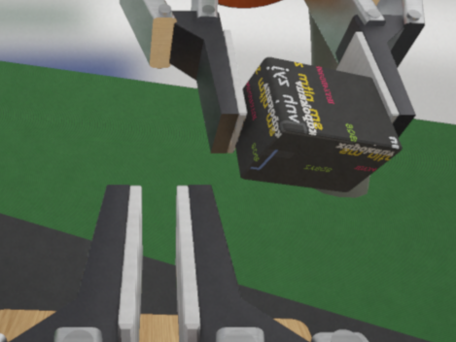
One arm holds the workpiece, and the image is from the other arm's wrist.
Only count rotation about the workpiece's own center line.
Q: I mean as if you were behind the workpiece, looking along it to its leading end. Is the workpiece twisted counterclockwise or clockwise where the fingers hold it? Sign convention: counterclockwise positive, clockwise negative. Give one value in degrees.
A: 14
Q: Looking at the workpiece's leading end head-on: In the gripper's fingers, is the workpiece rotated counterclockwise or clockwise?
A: Clockwise
